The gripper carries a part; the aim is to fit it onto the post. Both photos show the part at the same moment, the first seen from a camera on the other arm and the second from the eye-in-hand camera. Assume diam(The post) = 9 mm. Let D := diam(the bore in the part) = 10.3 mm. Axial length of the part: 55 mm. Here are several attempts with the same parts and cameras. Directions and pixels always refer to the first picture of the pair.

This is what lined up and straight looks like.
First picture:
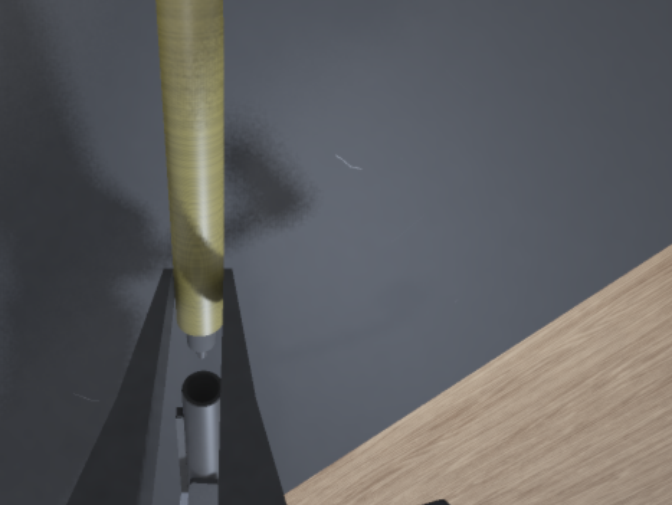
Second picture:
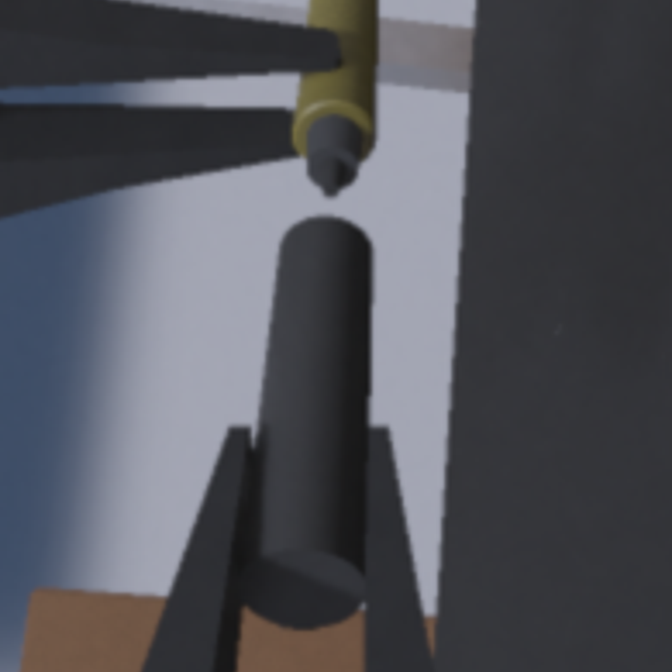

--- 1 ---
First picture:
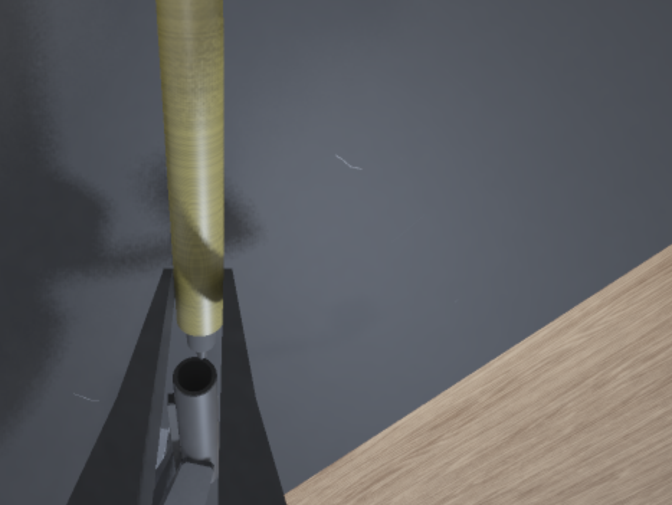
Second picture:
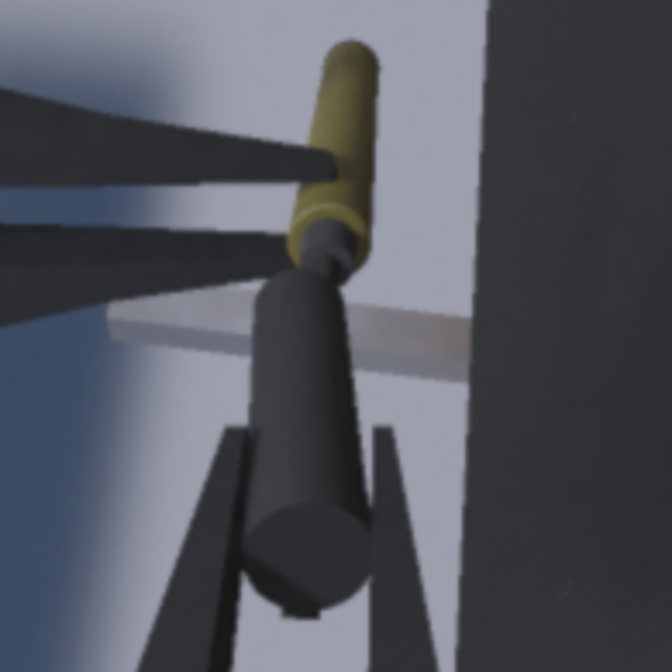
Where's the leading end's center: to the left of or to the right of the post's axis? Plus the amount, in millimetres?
Left, 2.3 mm
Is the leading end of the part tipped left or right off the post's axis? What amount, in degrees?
Left, 1°
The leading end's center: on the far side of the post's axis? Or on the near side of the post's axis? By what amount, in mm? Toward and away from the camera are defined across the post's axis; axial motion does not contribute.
Near side, 3.1 mm
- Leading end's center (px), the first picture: (194, 375)
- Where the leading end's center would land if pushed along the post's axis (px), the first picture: (194, 364)
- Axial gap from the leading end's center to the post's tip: 4.9 mm

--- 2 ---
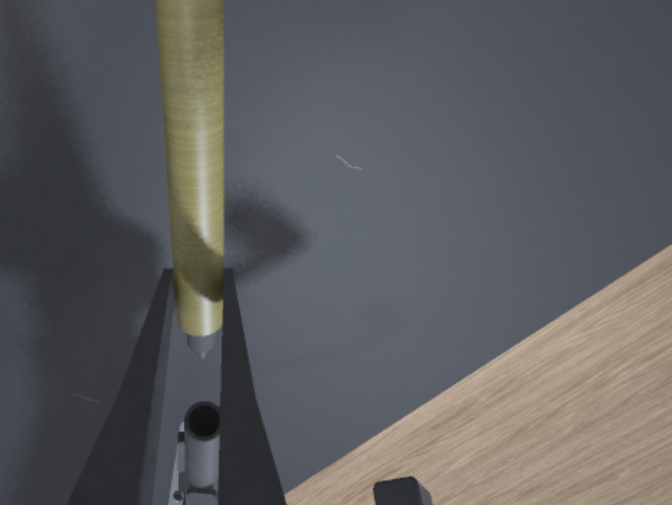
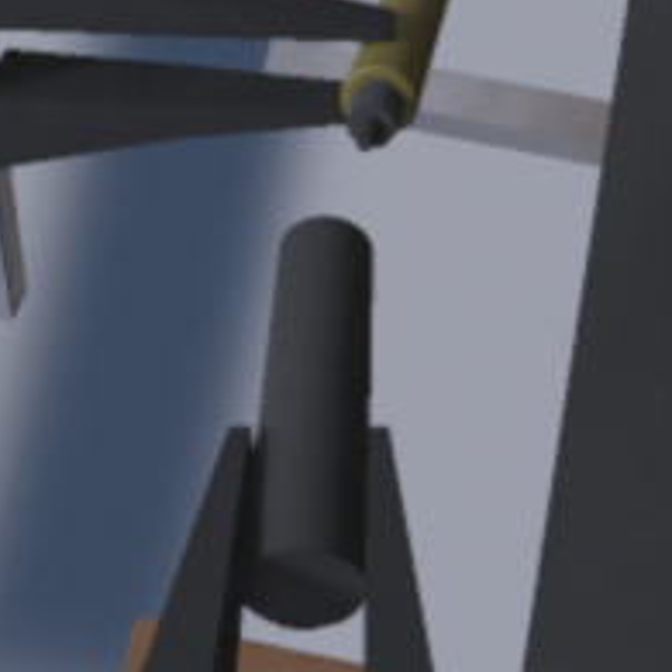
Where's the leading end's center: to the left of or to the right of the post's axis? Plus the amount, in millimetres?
Right, 0.1 mm
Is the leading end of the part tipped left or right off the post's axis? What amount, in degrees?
Right, 2°
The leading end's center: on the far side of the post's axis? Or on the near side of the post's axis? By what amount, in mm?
Near side, 0.1 mm
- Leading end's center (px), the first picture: (204, 420)
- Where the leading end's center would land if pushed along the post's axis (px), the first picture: (202, 355)
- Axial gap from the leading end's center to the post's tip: 30.5 mm

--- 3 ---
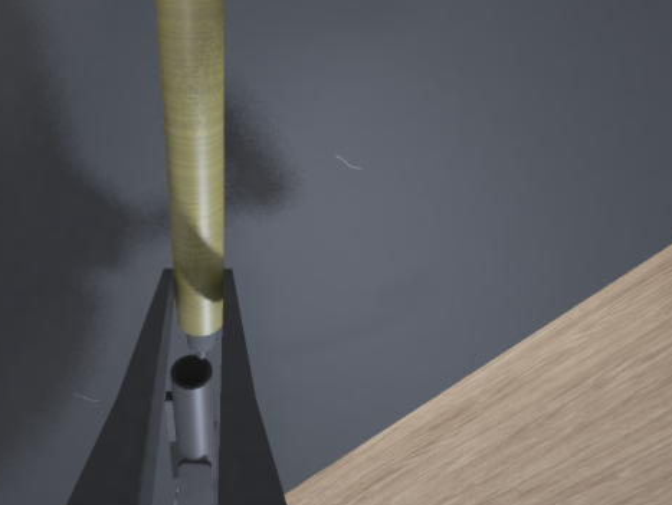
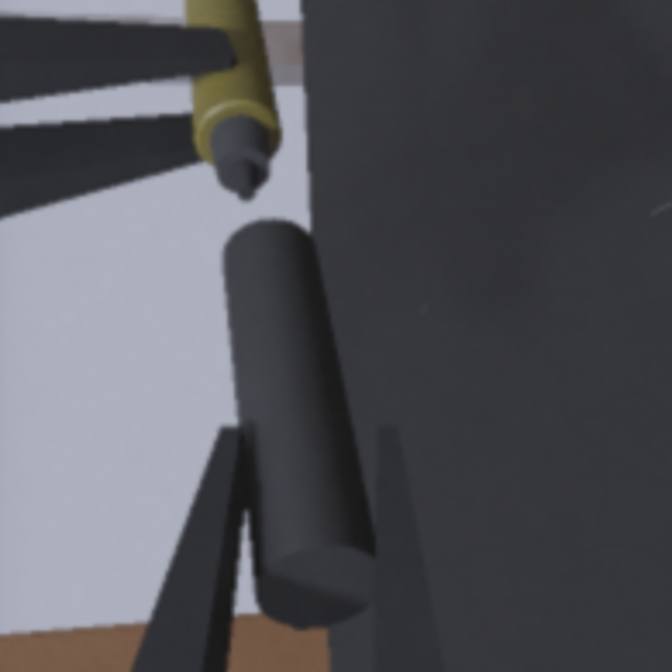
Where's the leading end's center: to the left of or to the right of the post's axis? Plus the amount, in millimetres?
Left, 3.3 mm
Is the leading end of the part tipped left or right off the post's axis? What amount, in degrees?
Left, 1°
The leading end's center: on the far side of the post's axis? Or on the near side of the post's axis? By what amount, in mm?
Far side, 2.6 mm
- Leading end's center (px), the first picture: (191, 370)
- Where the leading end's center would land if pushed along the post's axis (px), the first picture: (190, 348)
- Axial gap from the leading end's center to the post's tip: 9.8 mm

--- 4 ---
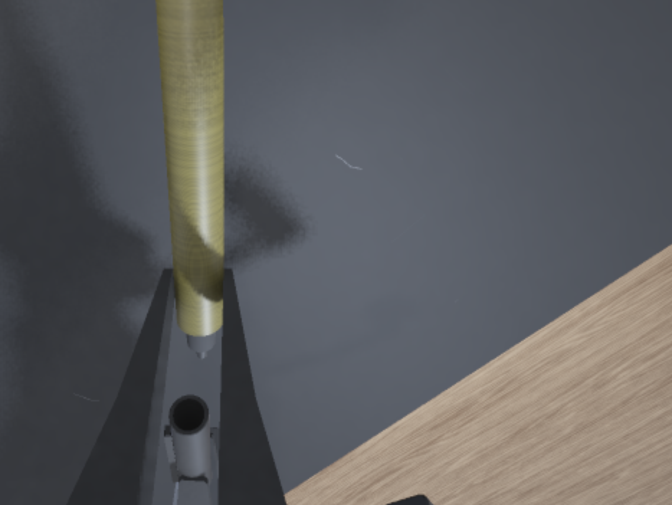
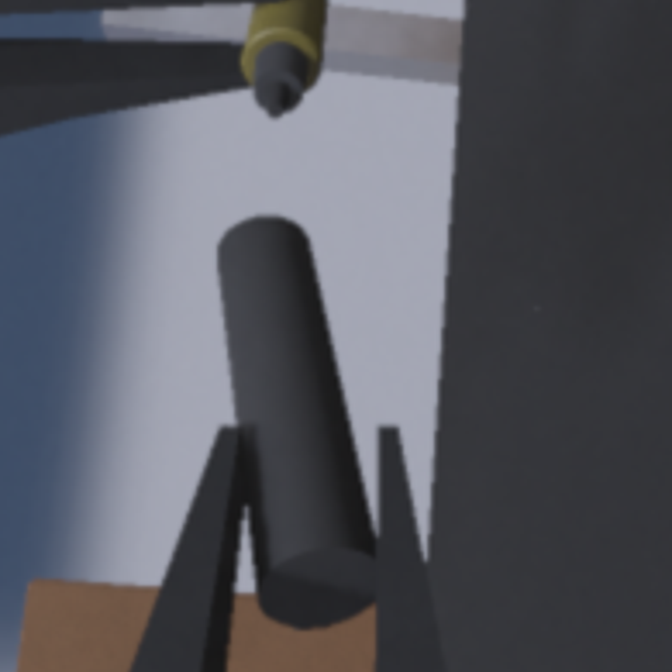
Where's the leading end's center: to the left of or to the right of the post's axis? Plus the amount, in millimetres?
Left, 4.8 mm
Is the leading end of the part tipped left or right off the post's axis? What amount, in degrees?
Left, 1°
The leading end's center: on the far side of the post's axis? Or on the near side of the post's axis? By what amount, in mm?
Far side, 1.3 mm
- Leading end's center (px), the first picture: (188, 414)
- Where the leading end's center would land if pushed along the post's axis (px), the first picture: (185, 352)
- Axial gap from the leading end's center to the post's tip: 28.6 mm
